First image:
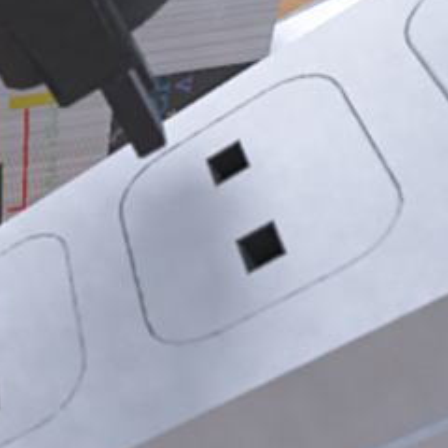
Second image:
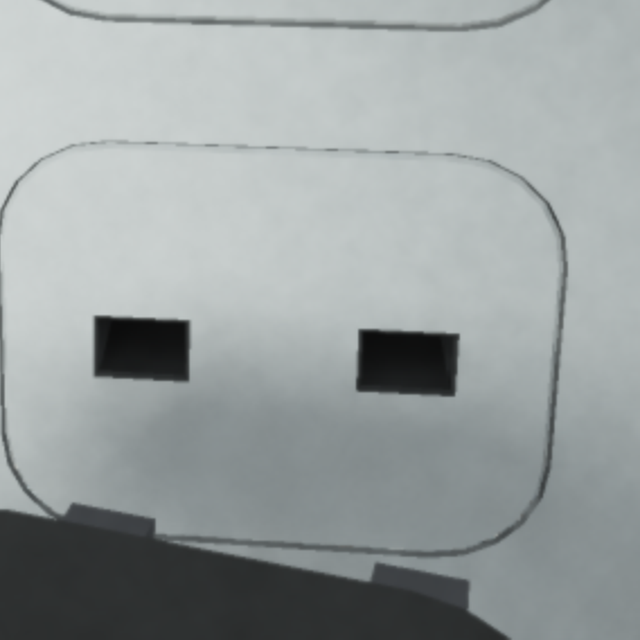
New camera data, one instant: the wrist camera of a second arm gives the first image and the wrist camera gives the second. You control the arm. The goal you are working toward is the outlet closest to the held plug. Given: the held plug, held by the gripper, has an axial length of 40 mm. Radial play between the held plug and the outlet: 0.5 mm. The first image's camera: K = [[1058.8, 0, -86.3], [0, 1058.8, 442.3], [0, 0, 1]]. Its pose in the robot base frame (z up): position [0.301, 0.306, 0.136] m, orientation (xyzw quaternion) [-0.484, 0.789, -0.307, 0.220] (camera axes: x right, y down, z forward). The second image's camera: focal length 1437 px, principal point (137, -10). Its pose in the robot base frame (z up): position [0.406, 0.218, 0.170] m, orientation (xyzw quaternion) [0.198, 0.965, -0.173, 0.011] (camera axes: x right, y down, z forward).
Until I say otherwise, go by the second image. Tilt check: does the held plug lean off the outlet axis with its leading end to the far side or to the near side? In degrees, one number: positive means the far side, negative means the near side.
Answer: +3
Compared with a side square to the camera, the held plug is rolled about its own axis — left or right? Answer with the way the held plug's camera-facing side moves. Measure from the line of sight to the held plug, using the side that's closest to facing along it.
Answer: Left
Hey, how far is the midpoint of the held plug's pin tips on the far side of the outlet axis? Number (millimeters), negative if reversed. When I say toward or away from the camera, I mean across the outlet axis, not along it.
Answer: +4
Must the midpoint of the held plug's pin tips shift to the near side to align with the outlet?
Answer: Yes
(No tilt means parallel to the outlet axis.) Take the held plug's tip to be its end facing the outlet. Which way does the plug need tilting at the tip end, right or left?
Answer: Left
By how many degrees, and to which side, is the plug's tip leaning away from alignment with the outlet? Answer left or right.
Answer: 12 degrees, right
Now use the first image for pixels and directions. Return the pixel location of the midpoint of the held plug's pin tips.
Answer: (148, 116)
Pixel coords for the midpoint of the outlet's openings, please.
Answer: (243, 202)
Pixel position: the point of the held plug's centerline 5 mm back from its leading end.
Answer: (131, 85)
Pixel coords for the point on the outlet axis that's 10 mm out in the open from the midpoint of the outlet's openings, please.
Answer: (212, 154)
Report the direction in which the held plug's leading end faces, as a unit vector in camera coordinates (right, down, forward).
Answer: [0.56, 0.71, 0.43]
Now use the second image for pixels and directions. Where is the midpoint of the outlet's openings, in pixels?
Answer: (273, 355)
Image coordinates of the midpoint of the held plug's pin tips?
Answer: (263, 561)
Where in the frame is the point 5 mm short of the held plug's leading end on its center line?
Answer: (246, 604)
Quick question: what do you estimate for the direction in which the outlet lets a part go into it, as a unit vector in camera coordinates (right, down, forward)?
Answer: [0.11, -0.27, 0.96]
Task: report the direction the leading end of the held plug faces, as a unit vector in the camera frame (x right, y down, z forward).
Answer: [0.31, -0.21, 0.93]
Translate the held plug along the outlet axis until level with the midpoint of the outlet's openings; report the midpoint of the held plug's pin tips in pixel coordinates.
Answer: (269, 400)
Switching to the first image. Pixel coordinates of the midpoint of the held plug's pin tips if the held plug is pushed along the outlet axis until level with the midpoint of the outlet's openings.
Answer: (216, 217)
